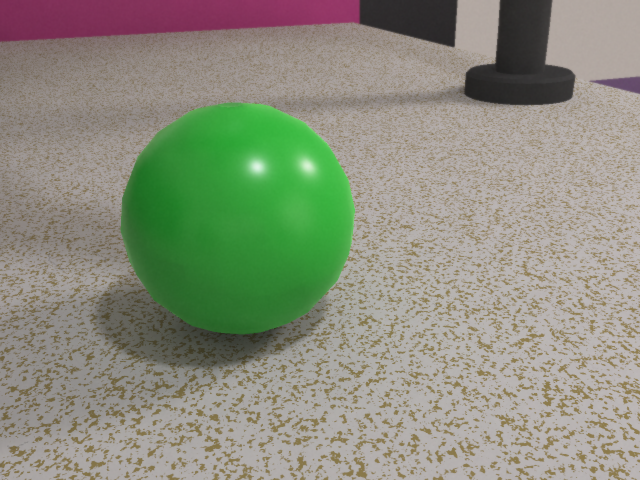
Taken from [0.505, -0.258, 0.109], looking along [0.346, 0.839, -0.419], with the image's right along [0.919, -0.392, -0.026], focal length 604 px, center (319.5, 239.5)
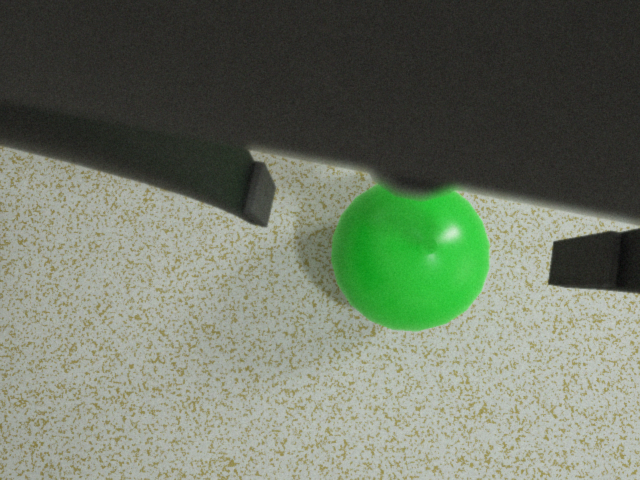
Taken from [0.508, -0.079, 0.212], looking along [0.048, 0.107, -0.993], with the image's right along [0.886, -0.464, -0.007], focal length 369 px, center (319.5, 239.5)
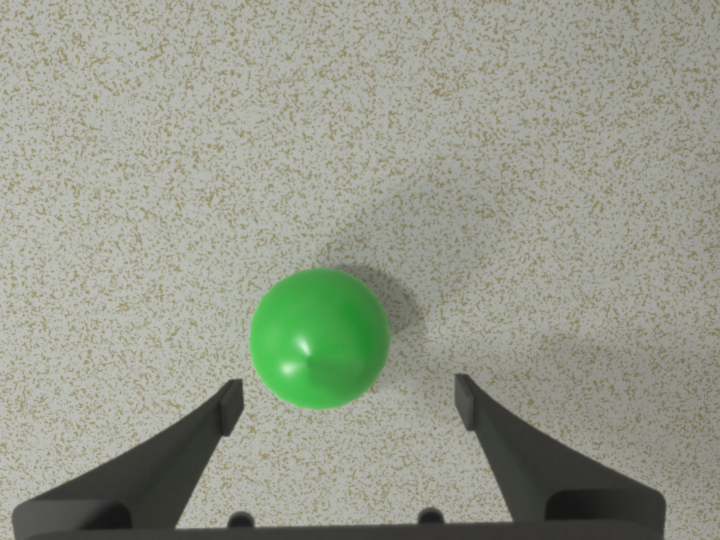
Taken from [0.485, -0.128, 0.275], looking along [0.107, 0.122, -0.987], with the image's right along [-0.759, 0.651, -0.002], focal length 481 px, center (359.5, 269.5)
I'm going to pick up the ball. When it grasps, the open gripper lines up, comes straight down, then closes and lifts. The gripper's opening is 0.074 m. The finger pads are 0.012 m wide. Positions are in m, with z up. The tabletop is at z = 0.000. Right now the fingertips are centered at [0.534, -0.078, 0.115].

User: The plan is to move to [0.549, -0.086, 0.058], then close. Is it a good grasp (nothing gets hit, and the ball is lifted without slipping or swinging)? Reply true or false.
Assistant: false

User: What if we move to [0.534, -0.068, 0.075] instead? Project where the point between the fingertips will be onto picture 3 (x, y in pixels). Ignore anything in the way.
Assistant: [367, 370]

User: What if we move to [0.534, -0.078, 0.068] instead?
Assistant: [351, 348]

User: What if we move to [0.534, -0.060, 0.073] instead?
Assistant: [378, 381]

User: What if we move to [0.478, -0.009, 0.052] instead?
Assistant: [531, 370]

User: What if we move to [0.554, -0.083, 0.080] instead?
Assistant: [308, 378]

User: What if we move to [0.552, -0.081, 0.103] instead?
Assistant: [308, 402]

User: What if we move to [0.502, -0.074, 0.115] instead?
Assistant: [426, 342]
